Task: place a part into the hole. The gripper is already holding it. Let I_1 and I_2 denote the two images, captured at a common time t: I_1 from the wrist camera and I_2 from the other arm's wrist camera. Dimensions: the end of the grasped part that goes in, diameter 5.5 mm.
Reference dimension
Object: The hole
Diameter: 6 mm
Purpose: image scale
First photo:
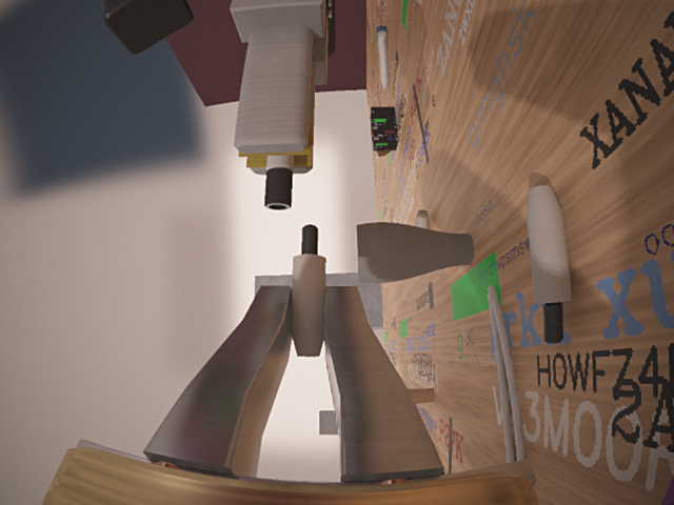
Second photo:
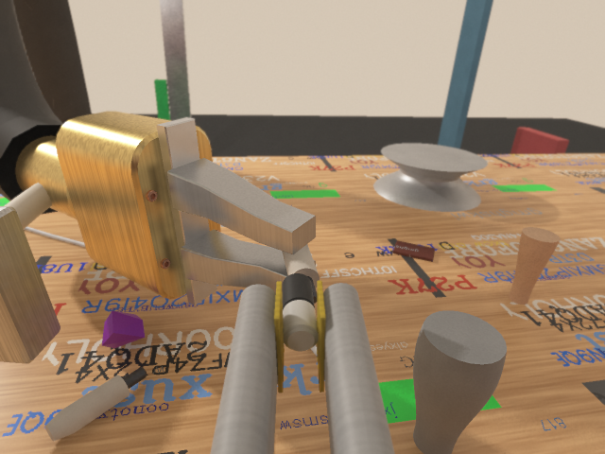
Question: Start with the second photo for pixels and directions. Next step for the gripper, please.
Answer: Tilt the part's back end 6° right, pivoting on its tip. Move the part 4 mm left and 11 mm closer to the camera. Then slide it straight in.
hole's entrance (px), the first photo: (277,207)
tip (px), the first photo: (310,226)
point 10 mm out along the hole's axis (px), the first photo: (276,237)
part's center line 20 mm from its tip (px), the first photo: (309,286)
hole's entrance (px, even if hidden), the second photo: (296,284)
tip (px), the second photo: (310,300)
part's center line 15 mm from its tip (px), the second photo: (302,274)
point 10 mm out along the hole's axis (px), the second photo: (295,266)
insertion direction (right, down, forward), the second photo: [0.05, 0.47, -0.88]
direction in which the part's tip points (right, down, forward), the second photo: [0.16, 0.46, -0.88]
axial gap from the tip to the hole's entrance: 5 mm
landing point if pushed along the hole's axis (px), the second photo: (311,310)
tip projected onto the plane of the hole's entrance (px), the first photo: (310,210)
